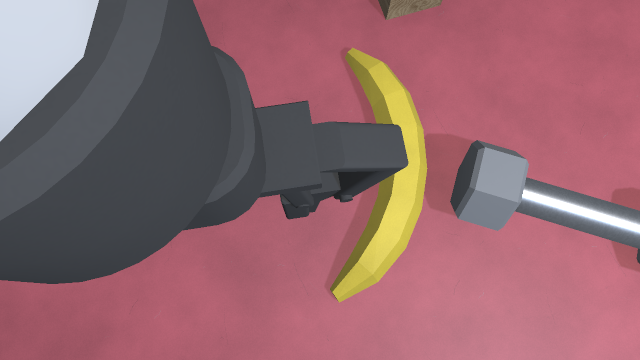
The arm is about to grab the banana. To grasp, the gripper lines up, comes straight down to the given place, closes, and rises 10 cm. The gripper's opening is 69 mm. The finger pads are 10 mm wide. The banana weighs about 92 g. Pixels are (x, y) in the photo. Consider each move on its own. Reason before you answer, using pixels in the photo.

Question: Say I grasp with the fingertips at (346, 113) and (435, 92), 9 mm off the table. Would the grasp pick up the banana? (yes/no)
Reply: Way in: clear.
The fingers overlap it by 17 mm from their tips.
Width at the pads: 30 mm
Once gripped, the pads press on it head-on.
Weight: about 92 g
Center of mass: (389, 166), 51 mm horizontally from the middle of where it's gripped
The pads can hold that.
Answer: yes

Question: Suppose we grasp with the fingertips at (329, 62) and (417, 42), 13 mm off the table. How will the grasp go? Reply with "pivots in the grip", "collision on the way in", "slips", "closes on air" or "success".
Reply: Way in: clear.
The fingers overlap it by 4 mm from their tips.
They meet a corner or a slope.
That's too steep for friction to hold.
Answer: slips

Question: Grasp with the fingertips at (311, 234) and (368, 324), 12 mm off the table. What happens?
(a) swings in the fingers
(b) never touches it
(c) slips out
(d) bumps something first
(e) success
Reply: Way in: clear.
The fingers overlap it by 4 mm from their tips.
They meet a corner or a slope.
That's too steep for friction to hold.
Answer: c

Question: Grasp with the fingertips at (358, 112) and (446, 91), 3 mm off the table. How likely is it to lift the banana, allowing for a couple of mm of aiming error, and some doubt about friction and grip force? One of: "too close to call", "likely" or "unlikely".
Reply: Way in: clear.
The fingers overlap it by 23 mm from their tips.
Width at the pads: 30 mm
Once gripped, the pads press on it head-on.
Weight: about 92 g
Center of mass: (389, 166), 51 mm horizontally from the middle of where it's gripped
The pads can hold that.
Answer: likely
